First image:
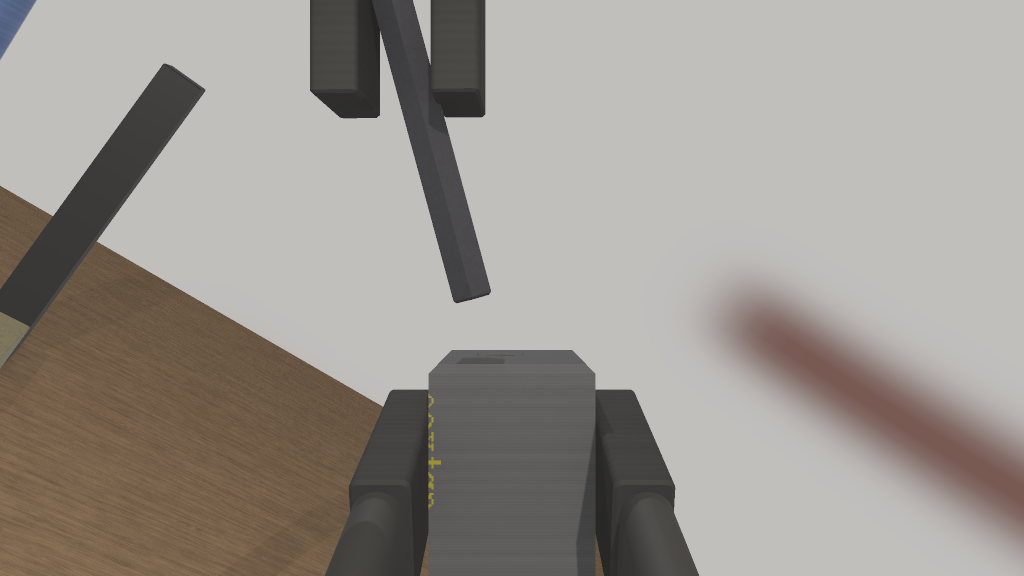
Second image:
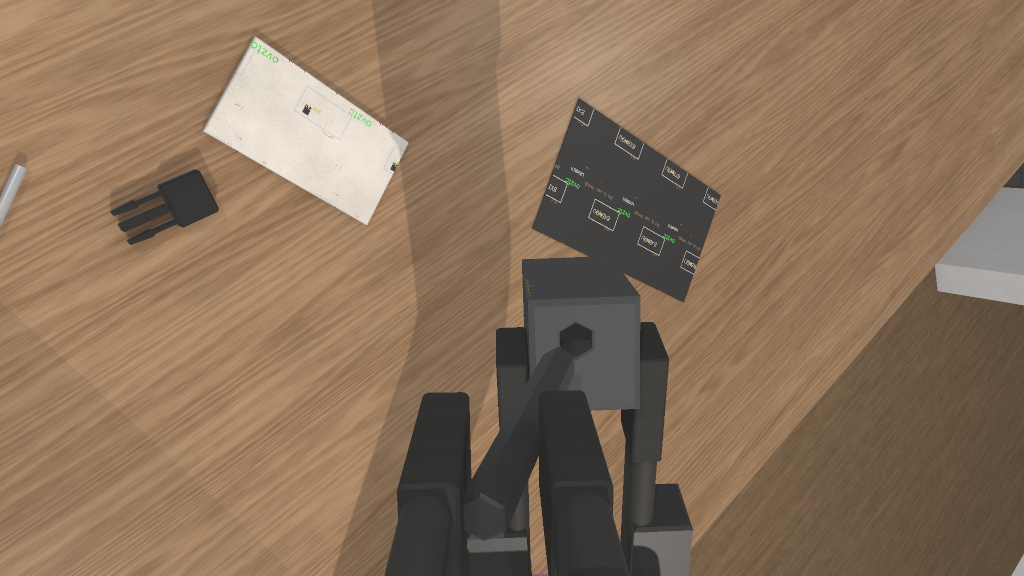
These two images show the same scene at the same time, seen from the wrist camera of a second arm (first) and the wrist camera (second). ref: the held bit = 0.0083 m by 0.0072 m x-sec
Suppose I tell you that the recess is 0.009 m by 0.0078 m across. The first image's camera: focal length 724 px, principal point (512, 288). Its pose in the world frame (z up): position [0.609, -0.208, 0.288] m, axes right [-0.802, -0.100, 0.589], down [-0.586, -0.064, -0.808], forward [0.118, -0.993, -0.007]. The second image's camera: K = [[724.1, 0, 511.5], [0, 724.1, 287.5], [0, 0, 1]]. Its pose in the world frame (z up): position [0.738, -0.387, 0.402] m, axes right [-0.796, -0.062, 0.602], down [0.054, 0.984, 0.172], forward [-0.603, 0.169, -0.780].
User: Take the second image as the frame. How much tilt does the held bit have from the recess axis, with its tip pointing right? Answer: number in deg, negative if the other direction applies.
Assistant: 15
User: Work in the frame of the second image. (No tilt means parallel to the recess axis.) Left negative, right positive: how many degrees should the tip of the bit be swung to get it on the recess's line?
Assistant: -15°
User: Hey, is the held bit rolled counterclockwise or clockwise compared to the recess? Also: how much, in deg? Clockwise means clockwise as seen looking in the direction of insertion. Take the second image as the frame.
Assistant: Counterclockwise, 1°
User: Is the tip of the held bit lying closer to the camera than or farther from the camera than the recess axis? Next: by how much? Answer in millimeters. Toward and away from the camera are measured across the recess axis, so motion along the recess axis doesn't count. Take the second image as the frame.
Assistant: Farther, 0.5 mm
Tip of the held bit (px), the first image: (473, 298)
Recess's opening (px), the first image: (500, 353)
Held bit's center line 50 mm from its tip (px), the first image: (403, 38)
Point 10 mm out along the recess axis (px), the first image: (500, 301)
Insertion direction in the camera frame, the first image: [0.00, 1.00, 0.00]
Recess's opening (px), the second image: (576, 340)
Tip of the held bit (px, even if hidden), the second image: (559, 362)
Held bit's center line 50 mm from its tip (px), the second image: (504, 472)
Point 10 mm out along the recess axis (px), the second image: (580, 354)
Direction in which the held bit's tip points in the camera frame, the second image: [0.24, -0.27, 0.93]
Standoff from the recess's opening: 10.5 mm
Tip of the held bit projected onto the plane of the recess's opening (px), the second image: (555, 348)
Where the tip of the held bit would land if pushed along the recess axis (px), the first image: (473, 354)
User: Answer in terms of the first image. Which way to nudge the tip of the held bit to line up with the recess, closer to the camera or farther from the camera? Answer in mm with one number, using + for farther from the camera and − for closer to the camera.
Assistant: 1.6
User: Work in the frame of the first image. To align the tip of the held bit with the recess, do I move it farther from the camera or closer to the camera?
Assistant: Farther
